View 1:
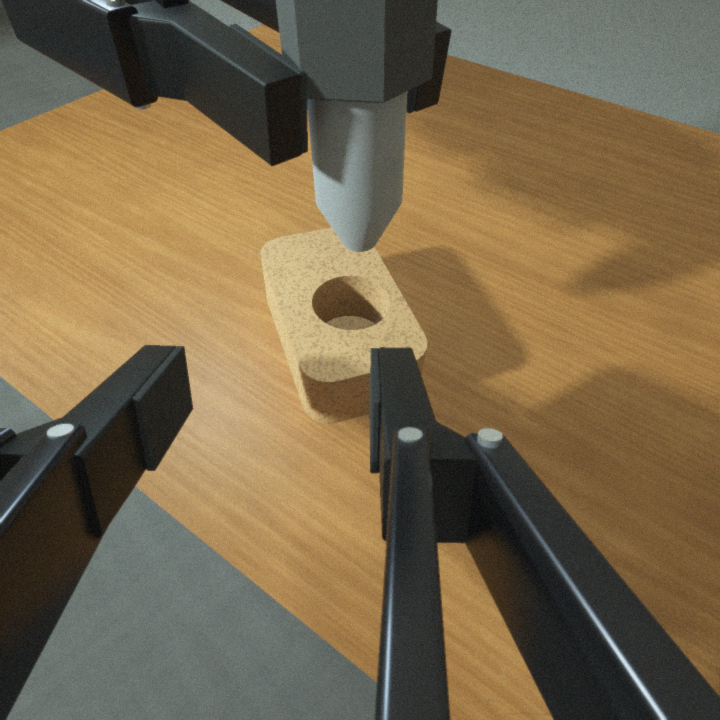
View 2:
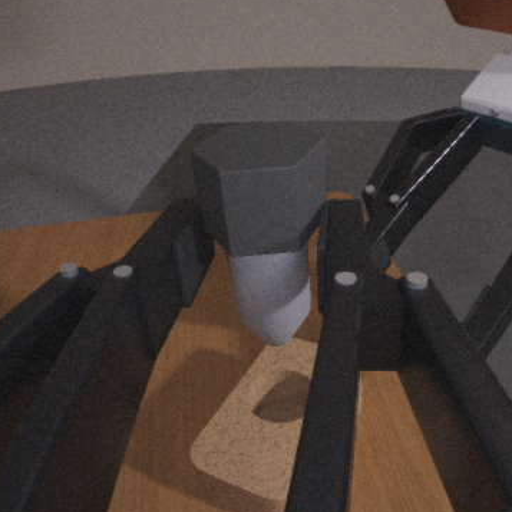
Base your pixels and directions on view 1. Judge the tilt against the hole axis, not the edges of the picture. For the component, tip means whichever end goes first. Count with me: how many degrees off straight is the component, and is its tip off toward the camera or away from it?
3 degrees, toward the camera.

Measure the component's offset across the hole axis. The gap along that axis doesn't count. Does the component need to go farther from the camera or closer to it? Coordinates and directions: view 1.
Farther from the camera, by 2.9 mm.

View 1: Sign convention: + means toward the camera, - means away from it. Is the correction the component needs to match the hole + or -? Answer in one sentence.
The correction is -.

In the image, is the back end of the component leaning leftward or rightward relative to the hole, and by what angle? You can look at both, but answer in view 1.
Leftward, 3°

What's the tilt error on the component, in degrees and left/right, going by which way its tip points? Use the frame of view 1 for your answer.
3° right

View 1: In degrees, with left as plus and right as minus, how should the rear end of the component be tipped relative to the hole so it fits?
-3°

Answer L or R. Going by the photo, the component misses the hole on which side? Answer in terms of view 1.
R

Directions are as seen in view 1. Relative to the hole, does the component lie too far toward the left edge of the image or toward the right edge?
It lies too far toward the right edge.
